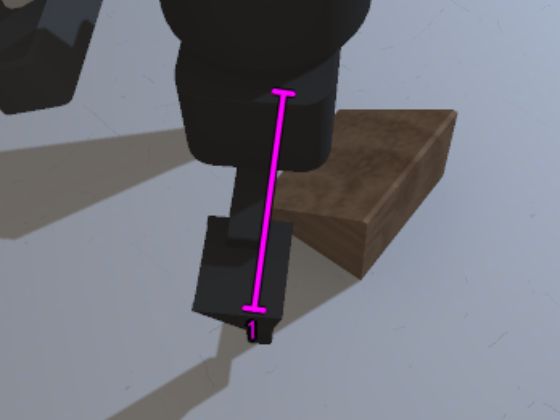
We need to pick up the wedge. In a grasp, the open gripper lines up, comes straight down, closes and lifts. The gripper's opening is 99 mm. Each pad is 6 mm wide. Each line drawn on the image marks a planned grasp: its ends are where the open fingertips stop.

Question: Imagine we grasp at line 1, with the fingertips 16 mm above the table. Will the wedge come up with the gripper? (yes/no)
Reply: no
